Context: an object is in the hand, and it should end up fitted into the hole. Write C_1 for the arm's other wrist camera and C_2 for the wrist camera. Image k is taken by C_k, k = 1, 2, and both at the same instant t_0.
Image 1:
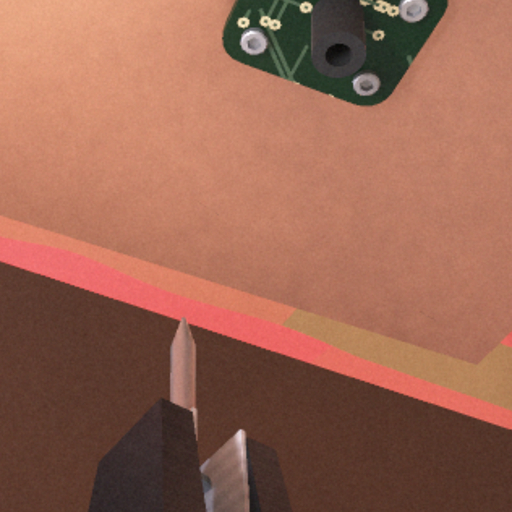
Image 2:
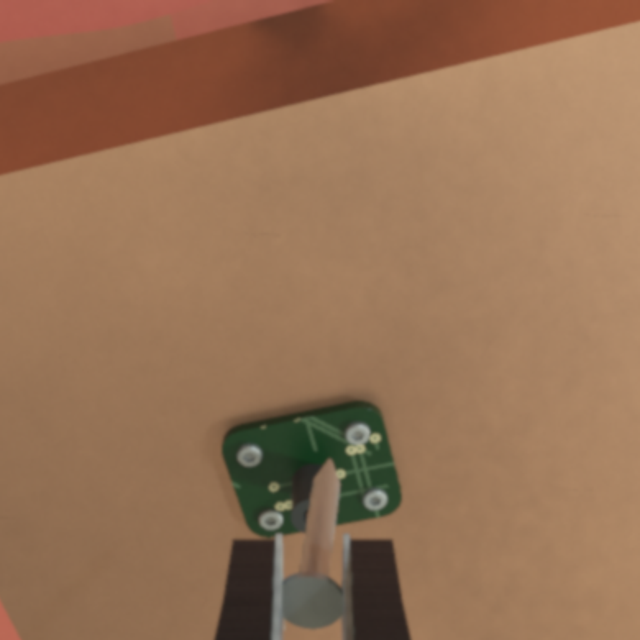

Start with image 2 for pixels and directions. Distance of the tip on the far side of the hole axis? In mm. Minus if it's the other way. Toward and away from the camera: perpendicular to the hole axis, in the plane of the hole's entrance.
-36.7

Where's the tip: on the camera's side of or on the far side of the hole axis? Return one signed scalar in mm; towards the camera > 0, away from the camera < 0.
36.7

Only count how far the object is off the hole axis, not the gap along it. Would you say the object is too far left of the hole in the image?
No

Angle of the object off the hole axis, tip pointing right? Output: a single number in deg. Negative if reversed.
5

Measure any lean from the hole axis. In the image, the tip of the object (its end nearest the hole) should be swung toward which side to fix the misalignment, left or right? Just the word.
left
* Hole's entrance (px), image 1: (338, 55)
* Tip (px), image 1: (183, 317)
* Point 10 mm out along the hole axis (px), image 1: (339, 92)
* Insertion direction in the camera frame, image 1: [0.09, -0.75, 0.66]
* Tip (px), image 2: (329, 460)
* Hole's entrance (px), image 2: (313, 517)
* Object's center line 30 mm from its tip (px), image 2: (310, 598)
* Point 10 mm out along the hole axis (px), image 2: (313, 551)
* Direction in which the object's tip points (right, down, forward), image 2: [0.09, -0.53, 0.84]
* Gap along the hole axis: 33.0 mm
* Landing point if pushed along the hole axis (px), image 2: (327, 350)
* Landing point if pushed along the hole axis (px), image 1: (199, 183)

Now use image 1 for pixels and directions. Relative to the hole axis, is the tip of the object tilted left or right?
Left
